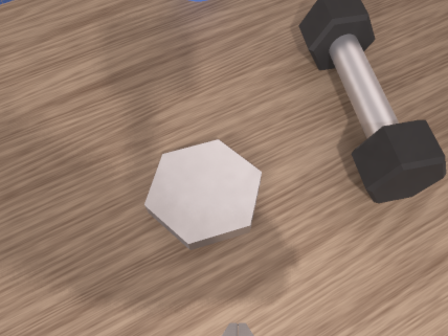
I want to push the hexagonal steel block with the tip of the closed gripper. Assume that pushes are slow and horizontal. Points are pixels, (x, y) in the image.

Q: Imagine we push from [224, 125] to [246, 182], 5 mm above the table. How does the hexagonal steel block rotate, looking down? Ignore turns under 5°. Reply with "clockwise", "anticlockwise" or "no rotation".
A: clockwise
